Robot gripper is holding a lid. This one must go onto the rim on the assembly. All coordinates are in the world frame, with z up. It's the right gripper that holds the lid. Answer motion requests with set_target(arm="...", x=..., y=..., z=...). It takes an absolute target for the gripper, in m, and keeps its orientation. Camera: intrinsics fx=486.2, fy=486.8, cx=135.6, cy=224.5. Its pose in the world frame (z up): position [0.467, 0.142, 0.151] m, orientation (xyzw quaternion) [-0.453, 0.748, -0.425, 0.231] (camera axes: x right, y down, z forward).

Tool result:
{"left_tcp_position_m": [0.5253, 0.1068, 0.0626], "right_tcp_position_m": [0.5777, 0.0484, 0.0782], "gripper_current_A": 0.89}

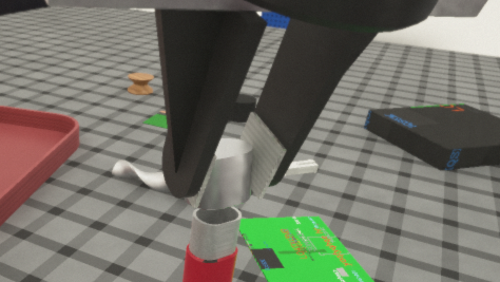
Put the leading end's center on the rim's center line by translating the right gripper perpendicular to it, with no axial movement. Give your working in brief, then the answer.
Now at [0.5777, 0.0484, 0.0782]
Move by [0.0013, -0.0023, 0.0000]
x: 0.5777 + 0.0013 = 0.5790
y: 0.0484 - 0.0023 = 0.0461
z: 0.0782 + 0.0000 = 0.0782
So: set_target(arm="right", x=0.5790, y=0.0461, z=0.0782)
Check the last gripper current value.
0.89 A
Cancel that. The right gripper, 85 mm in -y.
set_target(arm="right", x=0.5777, y=-0.0366, z=0.0782)
